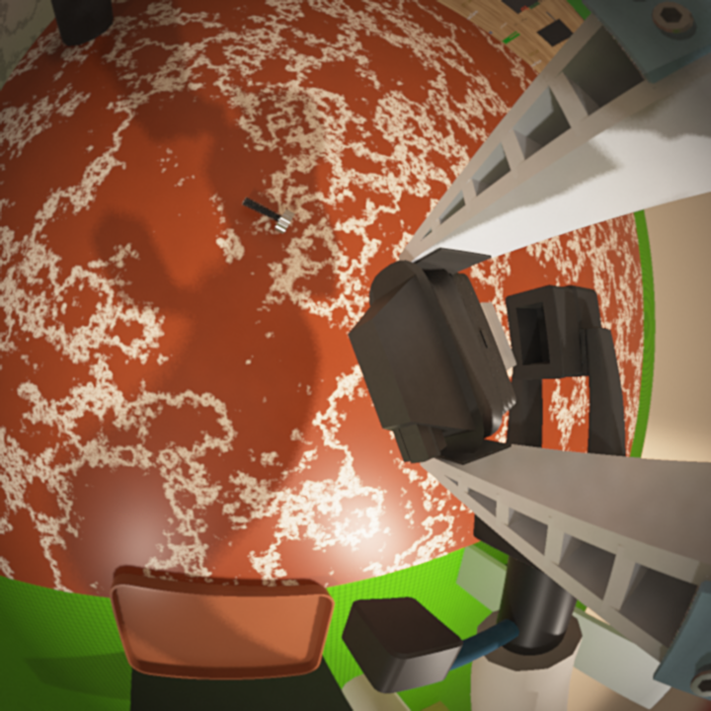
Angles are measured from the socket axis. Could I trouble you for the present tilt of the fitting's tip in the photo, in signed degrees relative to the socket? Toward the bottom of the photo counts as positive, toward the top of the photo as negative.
-5.3°

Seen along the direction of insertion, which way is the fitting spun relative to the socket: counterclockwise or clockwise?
It's spun counterclockwise.

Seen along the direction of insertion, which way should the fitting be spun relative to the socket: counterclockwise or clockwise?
It should be spun clockwise.

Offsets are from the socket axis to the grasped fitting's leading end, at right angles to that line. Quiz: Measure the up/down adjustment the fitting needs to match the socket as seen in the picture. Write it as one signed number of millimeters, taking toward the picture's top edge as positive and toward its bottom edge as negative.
+1 mm

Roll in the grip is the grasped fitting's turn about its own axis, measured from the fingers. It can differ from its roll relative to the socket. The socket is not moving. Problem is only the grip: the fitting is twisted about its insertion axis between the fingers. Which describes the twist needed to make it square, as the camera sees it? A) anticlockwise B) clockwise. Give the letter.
B

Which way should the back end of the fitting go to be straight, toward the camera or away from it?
Away from the camera, by 21.0°.

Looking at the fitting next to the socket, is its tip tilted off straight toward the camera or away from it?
Its tip is tilted off away from the camera.

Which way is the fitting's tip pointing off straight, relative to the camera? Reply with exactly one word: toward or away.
away
